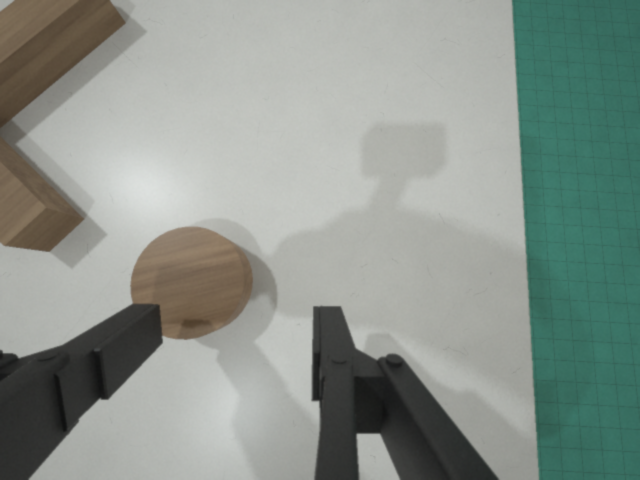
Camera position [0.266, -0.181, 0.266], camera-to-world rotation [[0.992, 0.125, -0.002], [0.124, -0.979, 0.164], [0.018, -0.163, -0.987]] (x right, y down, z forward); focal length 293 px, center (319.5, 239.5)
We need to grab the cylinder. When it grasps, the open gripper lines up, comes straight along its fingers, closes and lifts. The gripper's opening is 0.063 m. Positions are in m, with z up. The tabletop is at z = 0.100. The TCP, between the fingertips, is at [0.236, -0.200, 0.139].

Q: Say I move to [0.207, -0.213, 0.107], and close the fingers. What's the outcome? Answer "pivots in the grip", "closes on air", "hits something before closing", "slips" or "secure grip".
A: slips
